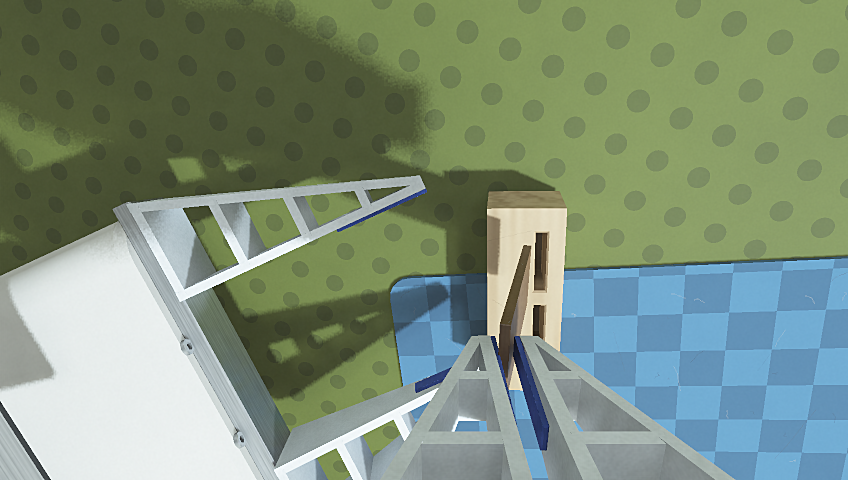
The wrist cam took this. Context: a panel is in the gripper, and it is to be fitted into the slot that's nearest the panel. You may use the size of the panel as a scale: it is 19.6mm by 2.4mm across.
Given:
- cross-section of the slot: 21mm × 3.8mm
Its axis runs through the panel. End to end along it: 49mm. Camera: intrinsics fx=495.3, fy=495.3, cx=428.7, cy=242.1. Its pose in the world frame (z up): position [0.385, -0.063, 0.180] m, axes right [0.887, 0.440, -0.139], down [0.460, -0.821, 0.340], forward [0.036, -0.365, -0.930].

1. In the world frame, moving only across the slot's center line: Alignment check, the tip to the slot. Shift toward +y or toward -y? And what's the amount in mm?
+y, 1 mm

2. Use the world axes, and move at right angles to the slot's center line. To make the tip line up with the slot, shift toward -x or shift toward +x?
+x

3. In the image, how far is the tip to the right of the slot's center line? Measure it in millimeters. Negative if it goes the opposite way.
-5

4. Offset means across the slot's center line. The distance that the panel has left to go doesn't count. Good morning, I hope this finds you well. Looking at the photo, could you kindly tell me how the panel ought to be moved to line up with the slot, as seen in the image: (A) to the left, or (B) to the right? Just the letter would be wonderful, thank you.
B

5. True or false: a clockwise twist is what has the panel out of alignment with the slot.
True

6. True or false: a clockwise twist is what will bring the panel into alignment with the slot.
False

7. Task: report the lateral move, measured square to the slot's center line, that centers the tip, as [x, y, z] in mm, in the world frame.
[5.5, 1.5, 0.0]

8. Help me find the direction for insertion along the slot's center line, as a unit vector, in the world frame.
[0.00, 0.00, -1.00]

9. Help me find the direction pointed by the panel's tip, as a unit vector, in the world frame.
[0.12, 0.07, -0.99]

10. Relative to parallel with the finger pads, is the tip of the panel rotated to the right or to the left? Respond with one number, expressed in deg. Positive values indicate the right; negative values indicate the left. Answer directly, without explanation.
15.9

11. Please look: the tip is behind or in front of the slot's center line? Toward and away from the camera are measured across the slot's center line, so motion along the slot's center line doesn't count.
in front

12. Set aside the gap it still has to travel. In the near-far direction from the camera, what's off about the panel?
It's too near the camera.
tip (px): (525, 274)
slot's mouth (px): (540, 262)
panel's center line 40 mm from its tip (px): (508, 341)
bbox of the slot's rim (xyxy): [533, 232, 547, 291]
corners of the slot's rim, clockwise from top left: (535, 232), (547, 232), (545, 291), (533, 291)
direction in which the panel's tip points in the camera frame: [0.27, -0.34, 0.90]
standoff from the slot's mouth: 13 mm
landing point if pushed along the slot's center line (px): (523, 258)
